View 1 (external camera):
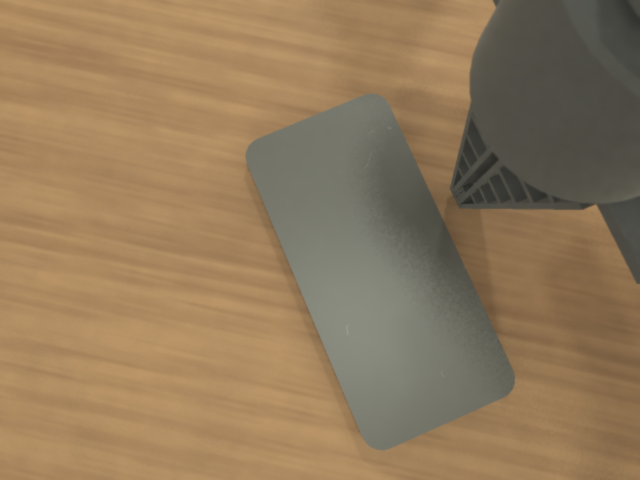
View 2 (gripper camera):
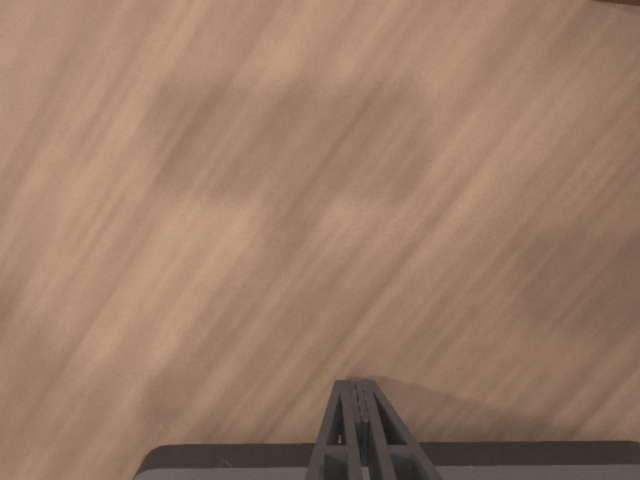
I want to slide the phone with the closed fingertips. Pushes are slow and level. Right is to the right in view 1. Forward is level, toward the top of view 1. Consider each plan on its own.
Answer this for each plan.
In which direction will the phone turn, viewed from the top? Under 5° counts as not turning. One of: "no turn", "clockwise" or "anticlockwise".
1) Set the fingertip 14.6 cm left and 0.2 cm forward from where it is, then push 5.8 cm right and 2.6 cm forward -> clockwise
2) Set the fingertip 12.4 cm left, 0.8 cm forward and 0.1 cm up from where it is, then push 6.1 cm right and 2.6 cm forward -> clockwise
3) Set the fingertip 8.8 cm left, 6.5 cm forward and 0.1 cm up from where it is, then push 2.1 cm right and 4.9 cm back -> no turn
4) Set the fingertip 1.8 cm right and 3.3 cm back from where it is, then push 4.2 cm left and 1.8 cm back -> clockwise
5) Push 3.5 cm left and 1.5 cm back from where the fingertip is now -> anticlockwise
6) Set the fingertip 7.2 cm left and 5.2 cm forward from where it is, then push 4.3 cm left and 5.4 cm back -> anticlockwise
